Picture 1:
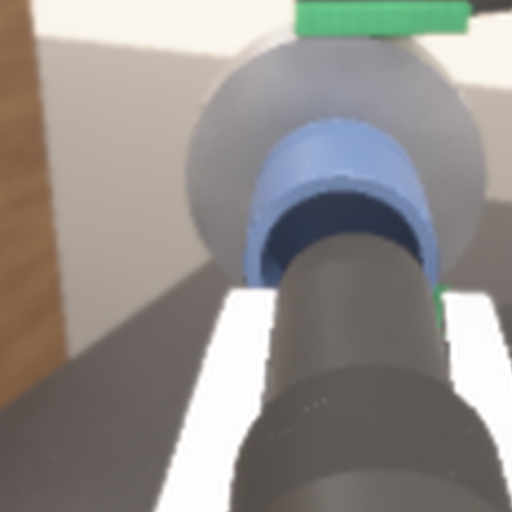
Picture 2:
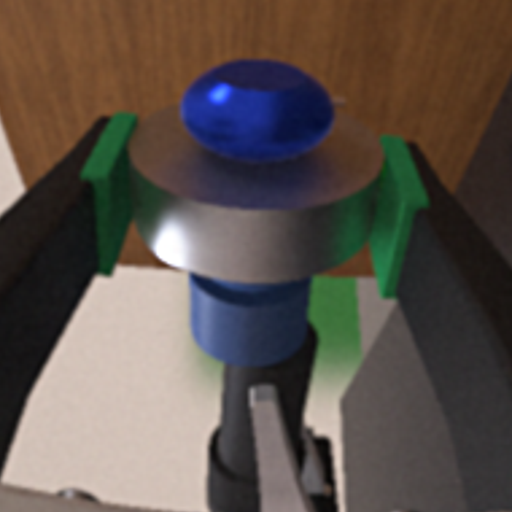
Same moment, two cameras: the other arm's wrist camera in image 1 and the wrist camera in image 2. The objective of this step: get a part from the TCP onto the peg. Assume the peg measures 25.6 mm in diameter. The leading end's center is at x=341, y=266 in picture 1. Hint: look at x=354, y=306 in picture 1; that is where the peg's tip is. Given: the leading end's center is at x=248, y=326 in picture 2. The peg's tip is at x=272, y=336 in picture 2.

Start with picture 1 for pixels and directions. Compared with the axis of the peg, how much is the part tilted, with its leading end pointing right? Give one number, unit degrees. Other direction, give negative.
0
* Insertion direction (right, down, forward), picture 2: [-0.10, 0.92, 0.39]
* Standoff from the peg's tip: 1.3 mm
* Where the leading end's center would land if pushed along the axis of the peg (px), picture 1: x=341, y=269

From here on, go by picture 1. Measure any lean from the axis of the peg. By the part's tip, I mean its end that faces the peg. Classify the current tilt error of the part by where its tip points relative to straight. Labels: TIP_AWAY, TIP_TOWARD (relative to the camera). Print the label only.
TIP_AWAY

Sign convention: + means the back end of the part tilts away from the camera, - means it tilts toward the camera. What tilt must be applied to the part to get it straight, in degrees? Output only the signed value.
+2
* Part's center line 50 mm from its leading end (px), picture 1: x=336, y=167
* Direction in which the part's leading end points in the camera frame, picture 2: [-0.06, 0.92, 0.38]

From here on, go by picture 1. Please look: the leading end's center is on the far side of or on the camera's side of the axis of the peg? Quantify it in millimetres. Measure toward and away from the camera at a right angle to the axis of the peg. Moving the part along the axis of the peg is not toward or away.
Camera's side, 6.7 mm

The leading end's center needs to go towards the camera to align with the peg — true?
No
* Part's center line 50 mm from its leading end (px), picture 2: x=255, y=167
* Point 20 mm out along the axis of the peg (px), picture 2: x=279, y=280
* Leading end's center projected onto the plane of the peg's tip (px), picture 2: x=248, y=329
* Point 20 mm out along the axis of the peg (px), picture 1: x=351, y=262
